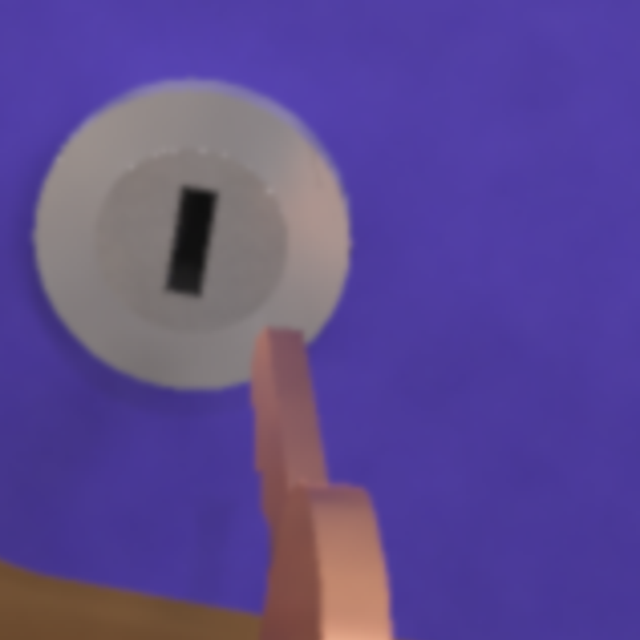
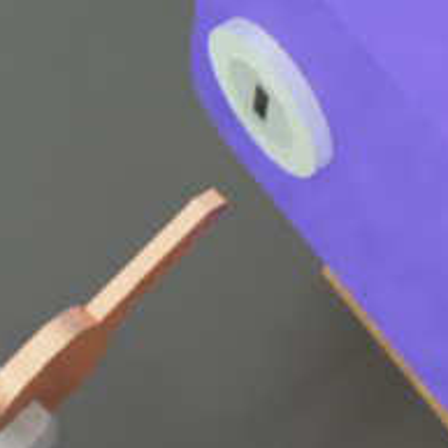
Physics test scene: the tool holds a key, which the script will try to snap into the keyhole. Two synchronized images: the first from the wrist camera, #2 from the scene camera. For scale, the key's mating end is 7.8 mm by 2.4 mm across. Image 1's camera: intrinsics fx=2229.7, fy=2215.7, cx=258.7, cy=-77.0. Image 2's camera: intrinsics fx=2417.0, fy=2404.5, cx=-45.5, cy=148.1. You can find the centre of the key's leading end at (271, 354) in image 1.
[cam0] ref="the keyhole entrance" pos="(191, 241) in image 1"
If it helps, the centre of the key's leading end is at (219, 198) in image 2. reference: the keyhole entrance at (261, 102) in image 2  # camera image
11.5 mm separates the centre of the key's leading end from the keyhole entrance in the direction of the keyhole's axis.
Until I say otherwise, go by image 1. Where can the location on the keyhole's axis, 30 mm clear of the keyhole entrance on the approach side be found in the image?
(139, 411)
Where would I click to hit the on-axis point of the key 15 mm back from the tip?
(290, 491)
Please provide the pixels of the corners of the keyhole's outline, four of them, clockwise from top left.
(181, 184), (218, 191), (201, 297), (164, 291)
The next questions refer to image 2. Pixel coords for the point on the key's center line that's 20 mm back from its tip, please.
(110, 308)
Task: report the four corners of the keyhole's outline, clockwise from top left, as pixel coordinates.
(257, 81), (269, 96), (265, 124), (252, 109)
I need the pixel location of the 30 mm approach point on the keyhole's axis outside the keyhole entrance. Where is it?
(69, 224)
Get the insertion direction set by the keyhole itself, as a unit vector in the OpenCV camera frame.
[0.83, -0.52, 0.21]
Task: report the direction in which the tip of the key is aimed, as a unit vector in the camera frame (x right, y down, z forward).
[0.71, -0.70, 0.11]
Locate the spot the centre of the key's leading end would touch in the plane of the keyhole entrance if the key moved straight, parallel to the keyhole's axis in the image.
(292, 151)
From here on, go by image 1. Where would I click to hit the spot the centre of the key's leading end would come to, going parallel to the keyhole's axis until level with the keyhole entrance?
(281, 292)
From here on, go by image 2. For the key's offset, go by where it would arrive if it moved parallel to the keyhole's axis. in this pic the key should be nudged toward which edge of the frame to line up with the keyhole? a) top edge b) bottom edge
a
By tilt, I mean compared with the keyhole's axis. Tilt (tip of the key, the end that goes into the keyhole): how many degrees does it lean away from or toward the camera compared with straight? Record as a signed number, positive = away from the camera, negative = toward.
-6°
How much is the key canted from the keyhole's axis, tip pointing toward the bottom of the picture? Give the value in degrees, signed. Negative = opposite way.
-12
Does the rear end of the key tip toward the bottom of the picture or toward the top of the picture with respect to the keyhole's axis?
down
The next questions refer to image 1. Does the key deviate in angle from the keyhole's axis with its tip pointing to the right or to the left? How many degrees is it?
10 degrees left
